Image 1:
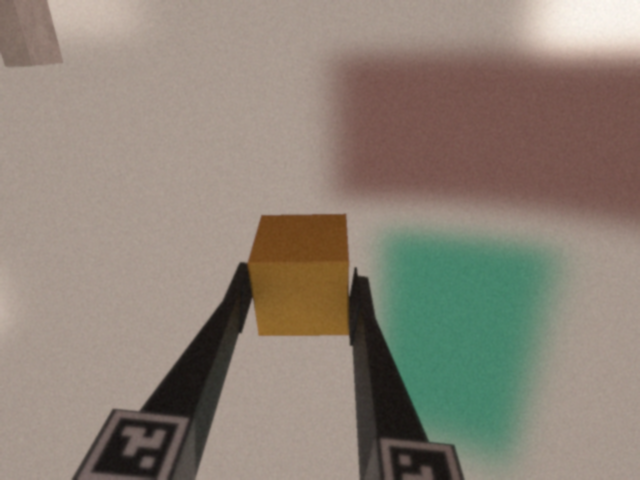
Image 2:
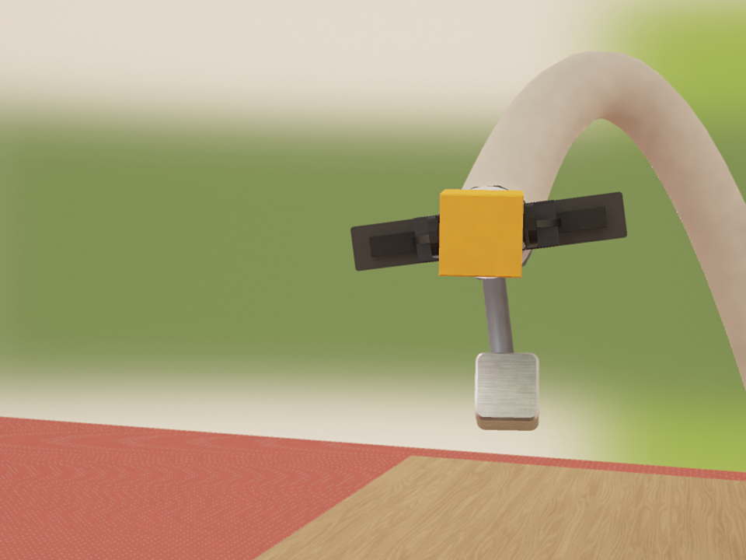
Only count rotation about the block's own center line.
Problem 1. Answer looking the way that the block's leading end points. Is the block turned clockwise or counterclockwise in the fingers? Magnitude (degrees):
counterclockwise, 8.4°
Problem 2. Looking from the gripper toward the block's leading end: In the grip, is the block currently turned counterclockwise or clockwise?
counterclockwise
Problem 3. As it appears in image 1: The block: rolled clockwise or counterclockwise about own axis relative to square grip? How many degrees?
counterclockwise, 8.4°
